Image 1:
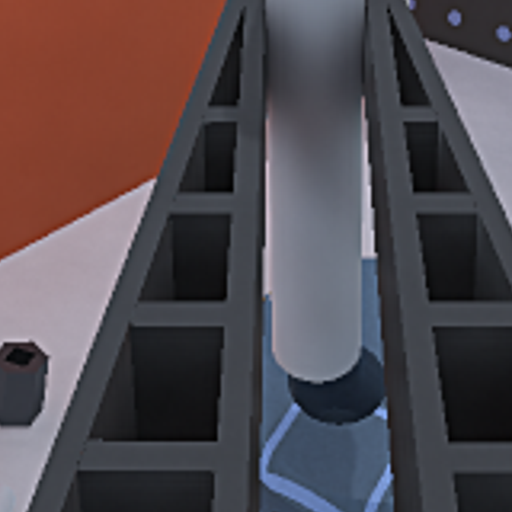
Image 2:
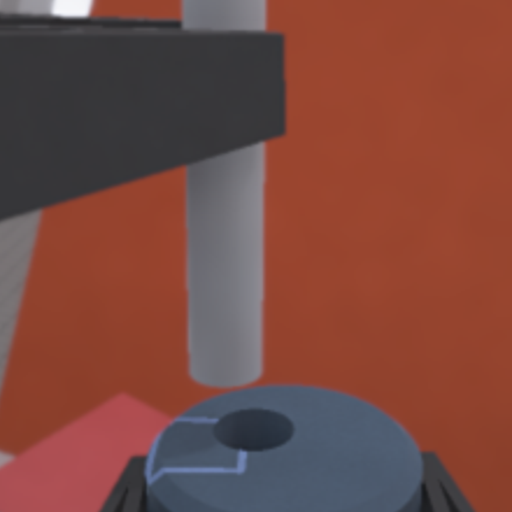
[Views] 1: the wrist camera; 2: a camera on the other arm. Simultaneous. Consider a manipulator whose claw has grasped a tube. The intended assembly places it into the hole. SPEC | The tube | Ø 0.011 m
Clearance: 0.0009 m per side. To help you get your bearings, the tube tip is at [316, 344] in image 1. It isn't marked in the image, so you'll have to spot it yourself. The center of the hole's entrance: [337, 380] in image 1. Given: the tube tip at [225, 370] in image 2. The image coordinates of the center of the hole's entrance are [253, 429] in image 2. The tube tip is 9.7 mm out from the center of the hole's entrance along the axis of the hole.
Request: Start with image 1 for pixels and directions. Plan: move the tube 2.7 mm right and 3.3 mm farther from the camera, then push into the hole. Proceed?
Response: Yes. It's already straight, so go ahead.
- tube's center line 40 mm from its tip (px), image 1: [315, 71]
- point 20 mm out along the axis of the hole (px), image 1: [338, 259]
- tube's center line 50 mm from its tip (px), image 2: [224, 34]
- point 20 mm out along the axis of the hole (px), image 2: [251, 310]
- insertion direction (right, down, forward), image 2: [0.02, 0.94, 0.35]
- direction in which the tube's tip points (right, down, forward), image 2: [-0.01, 0.94, 0.34]
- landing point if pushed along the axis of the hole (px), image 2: [227, 426]
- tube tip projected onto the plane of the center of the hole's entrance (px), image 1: [316, 402]

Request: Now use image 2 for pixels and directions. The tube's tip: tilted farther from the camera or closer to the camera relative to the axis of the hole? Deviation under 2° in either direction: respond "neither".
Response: neither

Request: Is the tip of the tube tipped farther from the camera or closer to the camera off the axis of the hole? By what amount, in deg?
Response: closer, 1°
